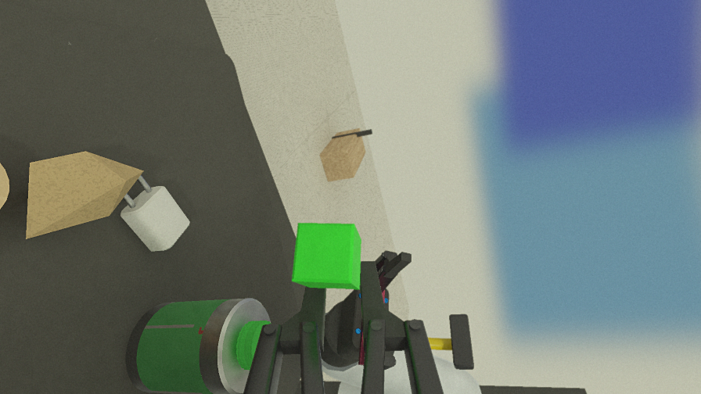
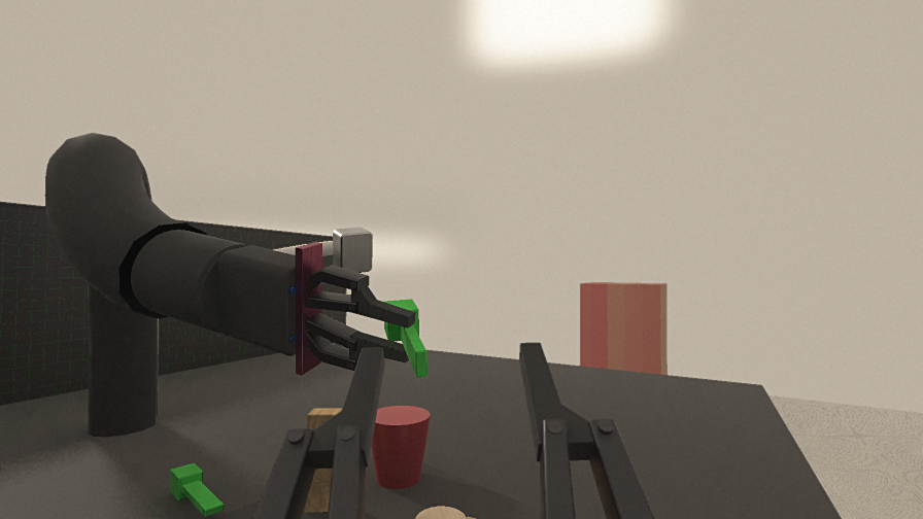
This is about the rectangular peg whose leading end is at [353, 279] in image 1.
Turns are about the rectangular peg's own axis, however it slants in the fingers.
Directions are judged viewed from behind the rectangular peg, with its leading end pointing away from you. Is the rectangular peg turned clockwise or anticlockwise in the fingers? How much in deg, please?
4.6° clockwise
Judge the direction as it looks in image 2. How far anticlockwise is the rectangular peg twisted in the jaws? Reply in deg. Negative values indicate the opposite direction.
4.6
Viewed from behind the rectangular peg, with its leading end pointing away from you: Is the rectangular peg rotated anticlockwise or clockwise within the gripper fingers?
Clockwise
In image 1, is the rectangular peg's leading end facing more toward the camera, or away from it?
Away
